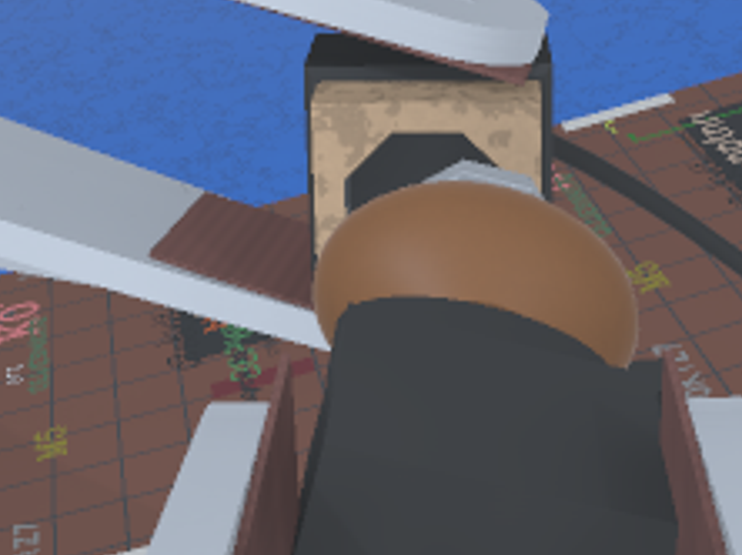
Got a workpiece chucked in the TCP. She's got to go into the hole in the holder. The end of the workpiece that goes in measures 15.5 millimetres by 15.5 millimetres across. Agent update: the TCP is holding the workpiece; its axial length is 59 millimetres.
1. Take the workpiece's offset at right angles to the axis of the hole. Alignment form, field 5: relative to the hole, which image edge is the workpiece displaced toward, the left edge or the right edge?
Right edge
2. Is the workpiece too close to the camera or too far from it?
Too close
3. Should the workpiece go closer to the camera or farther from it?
Farther
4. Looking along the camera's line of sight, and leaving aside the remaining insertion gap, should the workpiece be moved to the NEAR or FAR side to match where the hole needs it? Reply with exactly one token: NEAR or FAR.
FAR
